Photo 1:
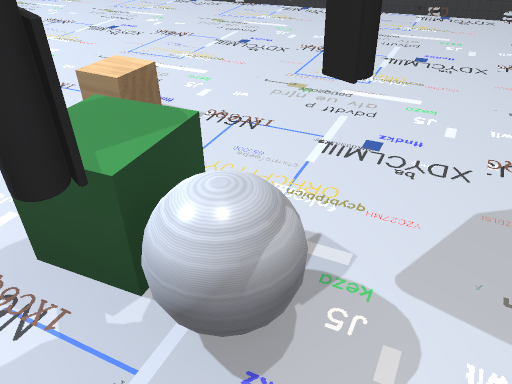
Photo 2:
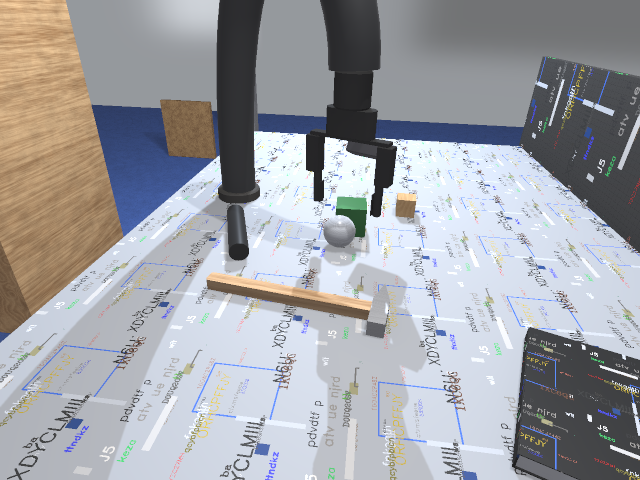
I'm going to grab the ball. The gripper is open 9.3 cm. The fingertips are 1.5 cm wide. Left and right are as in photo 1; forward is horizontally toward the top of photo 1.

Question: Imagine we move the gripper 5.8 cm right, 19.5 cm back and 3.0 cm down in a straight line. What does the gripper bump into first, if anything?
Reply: Nothing
